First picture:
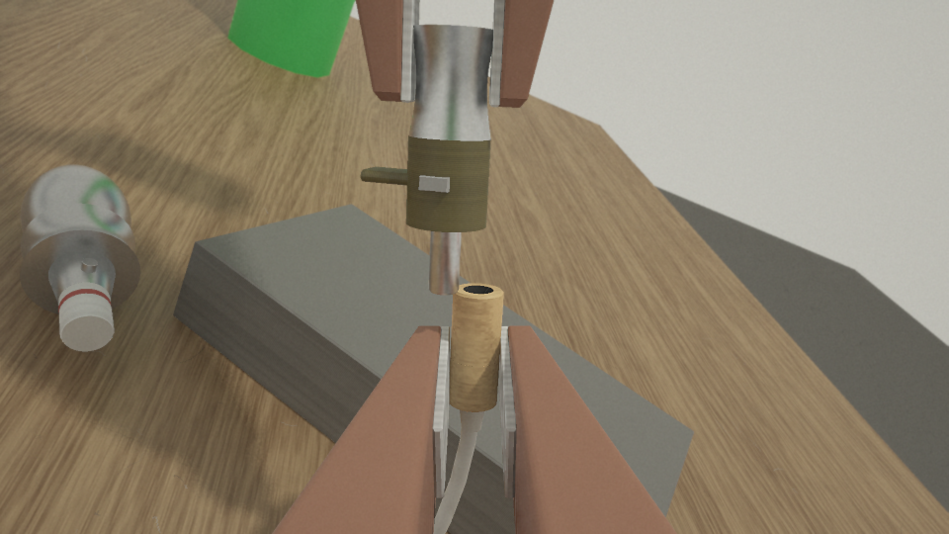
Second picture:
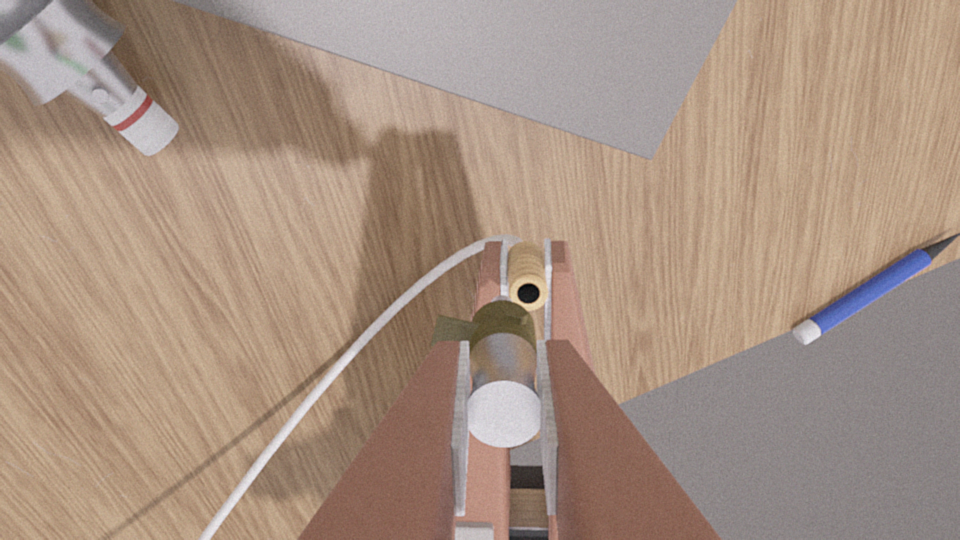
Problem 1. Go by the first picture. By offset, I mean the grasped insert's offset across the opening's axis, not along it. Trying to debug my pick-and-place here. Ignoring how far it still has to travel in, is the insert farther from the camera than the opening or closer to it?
Closer

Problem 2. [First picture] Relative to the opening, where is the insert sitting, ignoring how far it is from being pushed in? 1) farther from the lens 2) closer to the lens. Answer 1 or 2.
2

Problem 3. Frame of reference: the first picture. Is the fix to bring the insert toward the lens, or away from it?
Away from the lens, 3 mm.

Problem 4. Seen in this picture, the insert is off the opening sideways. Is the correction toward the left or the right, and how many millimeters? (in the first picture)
Toward the right, 7 mm

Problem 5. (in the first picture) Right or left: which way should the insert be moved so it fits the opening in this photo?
right

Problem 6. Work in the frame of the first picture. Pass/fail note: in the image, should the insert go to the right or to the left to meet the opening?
To the right
